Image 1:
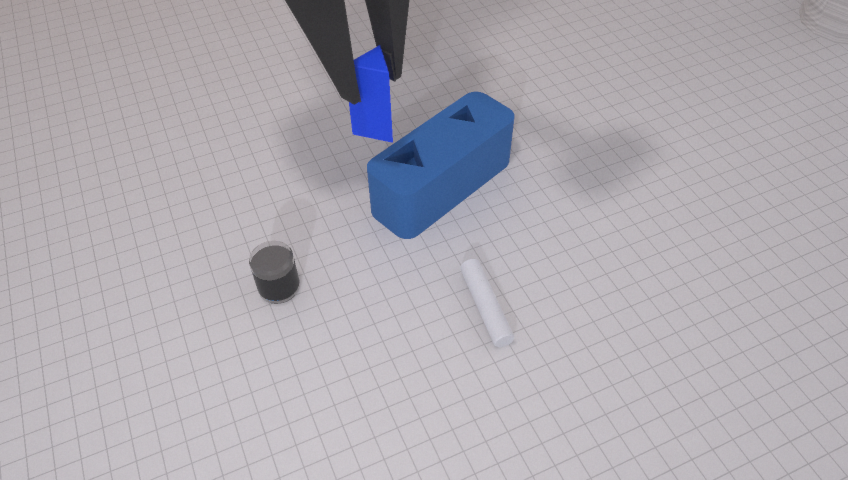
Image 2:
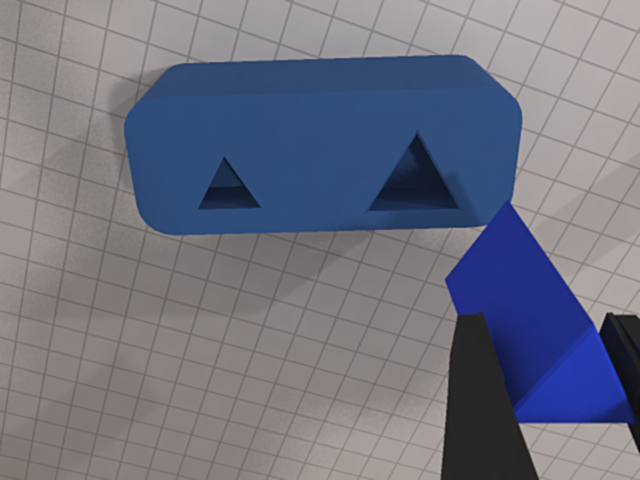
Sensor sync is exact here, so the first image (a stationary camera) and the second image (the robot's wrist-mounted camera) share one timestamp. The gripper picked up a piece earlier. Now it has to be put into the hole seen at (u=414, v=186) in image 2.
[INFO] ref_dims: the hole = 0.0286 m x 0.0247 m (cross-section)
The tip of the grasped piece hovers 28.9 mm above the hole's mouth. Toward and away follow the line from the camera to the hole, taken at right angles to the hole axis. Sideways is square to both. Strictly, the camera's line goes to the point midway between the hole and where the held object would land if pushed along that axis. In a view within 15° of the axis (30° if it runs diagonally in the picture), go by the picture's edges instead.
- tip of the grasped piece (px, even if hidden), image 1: [376, 131]
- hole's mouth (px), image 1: [406, 154]
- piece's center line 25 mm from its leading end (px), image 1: [374, 101]
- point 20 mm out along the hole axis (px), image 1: [406, 133]
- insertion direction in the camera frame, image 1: [0.02, 0.64, 0.77]
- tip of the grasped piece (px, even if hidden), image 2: [498, 252]
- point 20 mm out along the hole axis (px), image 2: [425, 214]
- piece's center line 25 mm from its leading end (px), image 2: [526, 303]
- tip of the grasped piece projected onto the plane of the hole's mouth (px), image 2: [474, 208]
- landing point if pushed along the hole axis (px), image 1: [379, 162]

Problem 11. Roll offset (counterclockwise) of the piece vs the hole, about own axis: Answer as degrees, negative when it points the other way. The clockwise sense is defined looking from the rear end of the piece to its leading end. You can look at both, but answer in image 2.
-1.8

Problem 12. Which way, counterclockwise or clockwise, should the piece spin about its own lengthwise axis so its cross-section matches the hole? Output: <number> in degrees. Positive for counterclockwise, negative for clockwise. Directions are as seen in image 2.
1.8

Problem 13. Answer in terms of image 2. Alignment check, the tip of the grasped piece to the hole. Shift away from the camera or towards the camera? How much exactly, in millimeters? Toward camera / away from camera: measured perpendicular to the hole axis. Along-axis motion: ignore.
15.3 mm towards

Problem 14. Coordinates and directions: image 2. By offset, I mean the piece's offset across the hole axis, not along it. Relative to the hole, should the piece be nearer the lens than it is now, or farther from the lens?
Nearer

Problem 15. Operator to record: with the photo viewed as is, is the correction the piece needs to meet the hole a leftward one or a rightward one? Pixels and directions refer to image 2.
Leftward

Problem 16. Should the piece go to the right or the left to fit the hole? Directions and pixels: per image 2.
It should go to the left.
